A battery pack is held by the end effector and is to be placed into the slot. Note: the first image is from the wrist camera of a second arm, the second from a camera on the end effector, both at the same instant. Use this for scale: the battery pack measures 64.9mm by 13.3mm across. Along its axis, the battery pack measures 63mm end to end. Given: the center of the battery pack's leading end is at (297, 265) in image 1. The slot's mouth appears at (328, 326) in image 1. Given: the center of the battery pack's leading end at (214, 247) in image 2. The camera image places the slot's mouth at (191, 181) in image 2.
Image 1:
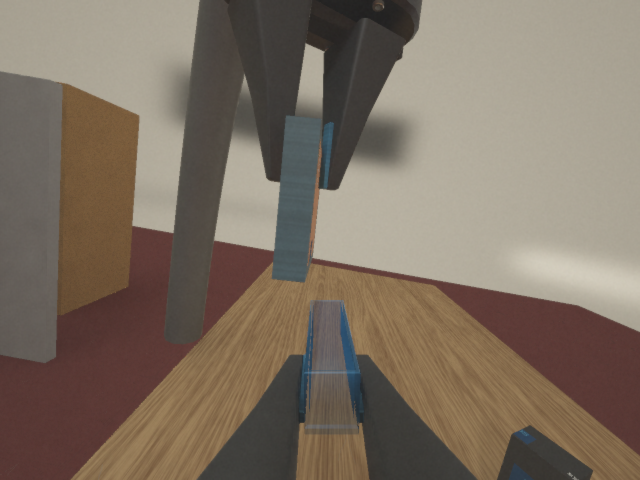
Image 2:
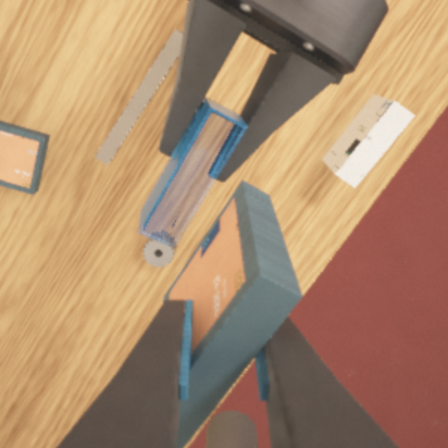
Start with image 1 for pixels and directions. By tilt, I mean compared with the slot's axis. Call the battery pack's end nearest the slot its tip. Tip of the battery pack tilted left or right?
Left
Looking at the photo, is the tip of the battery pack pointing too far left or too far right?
It's pointing too far left.
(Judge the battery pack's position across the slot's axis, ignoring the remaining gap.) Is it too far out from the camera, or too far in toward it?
Too far out from the camera, 12.8 mm.
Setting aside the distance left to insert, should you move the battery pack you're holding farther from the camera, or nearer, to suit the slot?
Nearer
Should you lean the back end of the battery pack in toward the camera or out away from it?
toward
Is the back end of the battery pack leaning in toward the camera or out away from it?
away
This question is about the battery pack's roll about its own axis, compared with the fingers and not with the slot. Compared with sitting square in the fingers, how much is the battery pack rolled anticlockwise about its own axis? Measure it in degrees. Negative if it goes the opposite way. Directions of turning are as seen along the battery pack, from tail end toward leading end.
-30
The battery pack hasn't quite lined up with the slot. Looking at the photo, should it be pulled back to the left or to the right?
It should be pulled back to the right.
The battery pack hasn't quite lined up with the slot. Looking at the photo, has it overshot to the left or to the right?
It has overshot to the left.
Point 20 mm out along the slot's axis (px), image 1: (329, 286)
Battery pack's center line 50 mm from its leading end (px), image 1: (306, 166)
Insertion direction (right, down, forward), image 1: [0.00, 0.99, 0.14]
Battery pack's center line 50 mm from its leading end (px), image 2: (215, 336)
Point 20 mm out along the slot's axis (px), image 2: (194, 200)
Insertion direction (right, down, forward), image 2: [-0.10, -0.29, 0.95]
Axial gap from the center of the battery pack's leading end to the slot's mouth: 27.3 mm
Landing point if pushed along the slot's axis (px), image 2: (208, 216)
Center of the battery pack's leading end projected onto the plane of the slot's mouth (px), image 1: (297, 315)
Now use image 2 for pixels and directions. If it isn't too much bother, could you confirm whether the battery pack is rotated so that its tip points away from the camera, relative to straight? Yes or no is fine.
Yes
